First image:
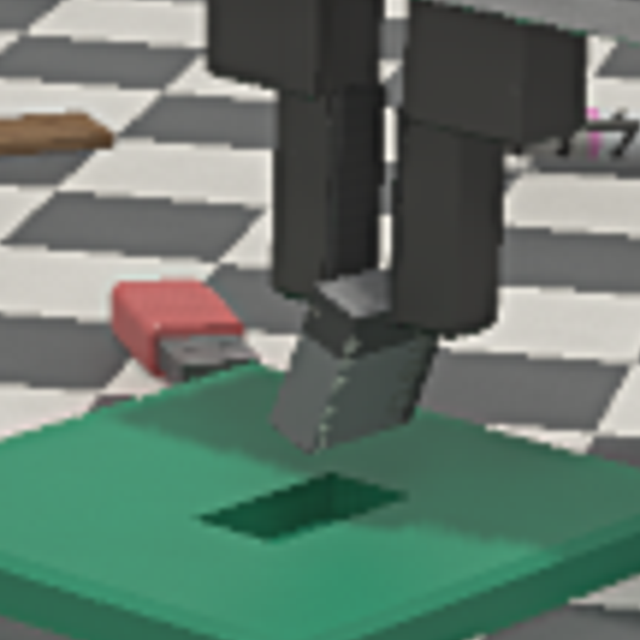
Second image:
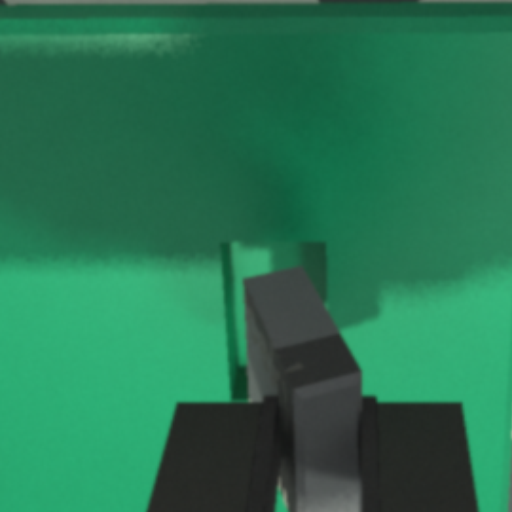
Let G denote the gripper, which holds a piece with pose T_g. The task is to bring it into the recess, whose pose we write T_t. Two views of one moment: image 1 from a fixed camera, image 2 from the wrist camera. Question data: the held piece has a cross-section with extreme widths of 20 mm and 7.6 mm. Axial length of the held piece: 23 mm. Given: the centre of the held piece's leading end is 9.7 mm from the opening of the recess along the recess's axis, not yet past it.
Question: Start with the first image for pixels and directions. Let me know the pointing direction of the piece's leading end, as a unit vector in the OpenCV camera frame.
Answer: [-0.35, 0.82, 0.45]

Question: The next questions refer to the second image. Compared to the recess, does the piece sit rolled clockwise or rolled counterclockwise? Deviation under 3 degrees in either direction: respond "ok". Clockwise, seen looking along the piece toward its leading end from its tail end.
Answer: ok

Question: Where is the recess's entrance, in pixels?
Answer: (276, 324)

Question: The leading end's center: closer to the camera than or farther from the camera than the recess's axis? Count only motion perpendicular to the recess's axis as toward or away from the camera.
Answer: Closer

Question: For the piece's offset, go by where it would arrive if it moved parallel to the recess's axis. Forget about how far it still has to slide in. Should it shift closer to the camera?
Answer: No

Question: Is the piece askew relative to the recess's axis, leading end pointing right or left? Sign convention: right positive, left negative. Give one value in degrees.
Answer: -20.7

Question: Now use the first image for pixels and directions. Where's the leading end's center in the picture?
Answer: (338, 427)

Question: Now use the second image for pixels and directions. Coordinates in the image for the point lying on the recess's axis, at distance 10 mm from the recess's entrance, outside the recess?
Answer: (270, 373)

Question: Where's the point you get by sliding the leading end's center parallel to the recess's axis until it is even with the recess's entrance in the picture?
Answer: (279, 289)

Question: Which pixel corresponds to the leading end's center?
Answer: (273, 335)

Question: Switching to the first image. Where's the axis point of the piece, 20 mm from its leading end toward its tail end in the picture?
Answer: (384, 299)

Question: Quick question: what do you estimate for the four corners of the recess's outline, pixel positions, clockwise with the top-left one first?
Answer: (191, 519), (331, 472), (414, 496), (276, 544)

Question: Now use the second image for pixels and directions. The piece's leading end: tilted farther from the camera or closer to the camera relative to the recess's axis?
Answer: Farther

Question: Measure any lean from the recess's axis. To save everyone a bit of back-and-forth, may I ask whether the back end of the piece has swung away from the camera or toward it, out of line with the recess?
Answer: Toward

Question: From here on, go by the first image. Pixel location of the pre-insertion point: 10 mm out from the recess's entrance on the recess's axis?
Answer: (305, 433)

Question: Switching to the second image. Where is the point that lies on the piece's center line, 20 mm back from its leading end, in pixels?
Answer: (324, 444)

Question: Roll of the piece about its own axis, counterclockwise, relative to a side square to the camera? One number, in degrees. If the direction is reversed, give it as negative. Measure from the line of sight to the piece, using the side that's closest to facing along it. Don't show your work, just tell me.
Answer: -18.1

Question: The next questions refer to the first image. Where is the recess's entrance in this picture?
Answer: (304, 507)

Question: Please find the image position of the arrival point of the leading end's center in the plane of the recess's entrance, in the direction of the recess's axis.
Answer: (337, 498)

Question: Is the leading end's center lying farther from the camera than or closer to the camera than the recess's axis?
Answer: Farther
